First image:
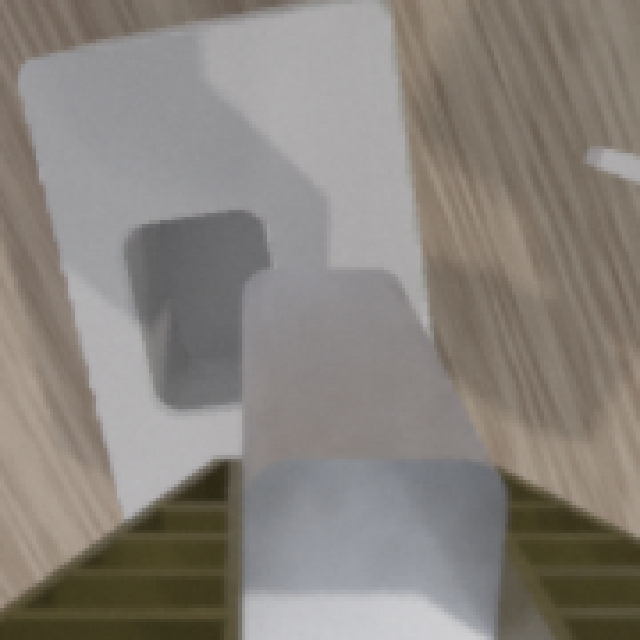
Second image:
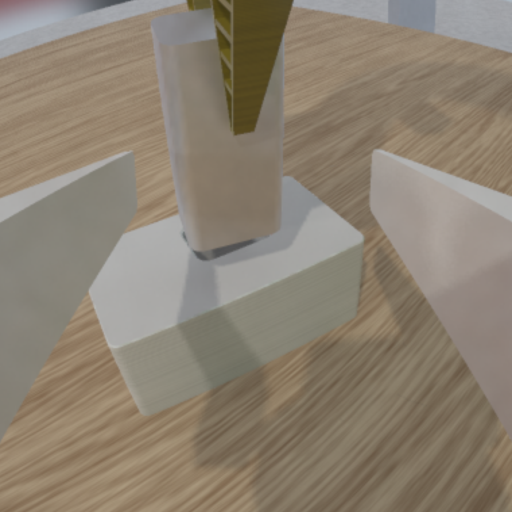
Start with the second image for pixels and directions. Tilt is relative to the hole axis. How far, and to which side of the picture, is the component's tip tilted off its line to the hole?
2° to the left
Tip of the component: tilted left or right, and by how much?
Left by 2°
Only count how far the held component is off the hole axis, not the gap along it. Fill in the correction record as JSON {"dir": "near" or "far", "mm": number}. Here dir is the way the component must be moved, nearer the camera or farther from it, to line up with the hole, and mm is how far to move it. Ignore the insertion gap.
{"dir": "far", "mm": 21}
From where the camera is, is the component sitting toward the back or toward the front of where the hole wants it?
front
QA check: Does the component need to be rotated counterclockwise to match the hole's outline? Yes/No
Yes
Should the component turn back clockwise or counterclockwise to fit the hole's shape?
counterclockwise
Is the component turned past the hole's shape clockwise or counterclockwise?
clockwise
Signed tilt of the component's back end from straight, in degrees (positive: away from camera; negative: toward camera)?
-7°
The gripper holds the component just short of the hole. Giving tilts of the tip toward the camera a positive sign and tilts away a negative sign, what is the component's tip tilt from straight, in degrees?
-7°
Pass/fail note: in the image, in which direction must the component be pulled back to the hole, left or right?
Left
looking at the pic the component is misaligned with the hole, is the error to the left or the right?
to the right
